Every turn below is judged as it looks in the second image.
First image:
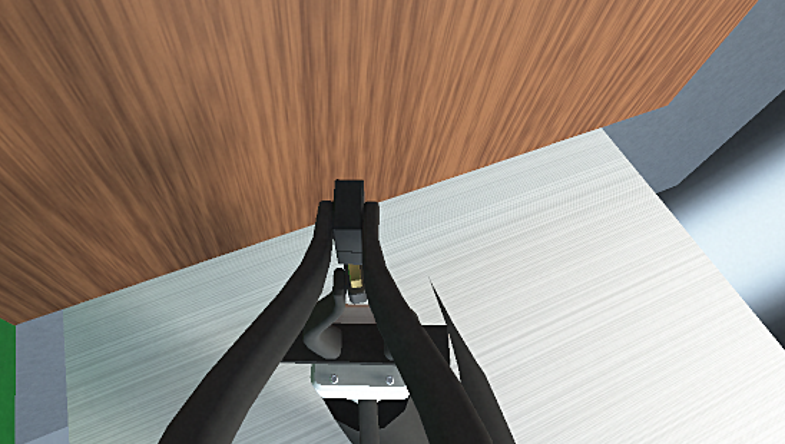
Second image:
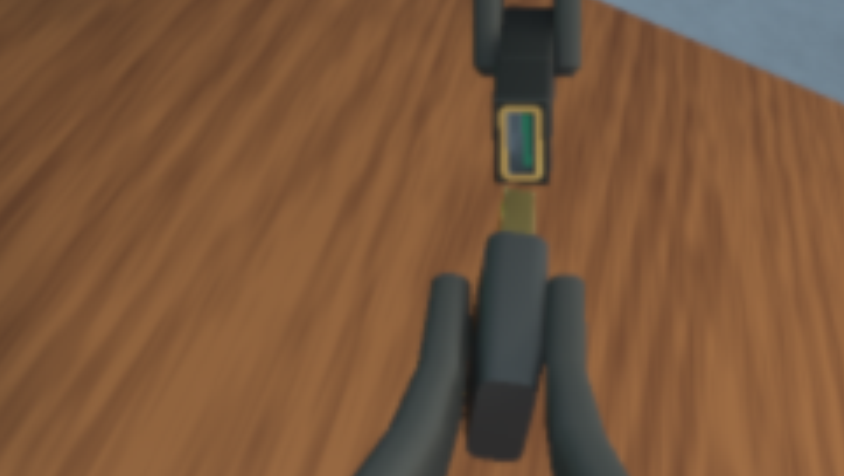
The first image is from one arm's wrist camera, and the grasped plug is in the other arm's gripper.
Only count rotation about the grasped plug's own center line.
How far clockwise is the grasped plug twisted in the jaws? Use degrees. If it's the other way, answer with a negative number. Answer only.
10

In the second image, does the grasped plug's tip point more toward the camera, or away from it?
Away

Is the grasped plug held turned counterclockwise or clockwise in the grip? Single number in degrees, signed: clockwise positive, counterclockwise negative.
10
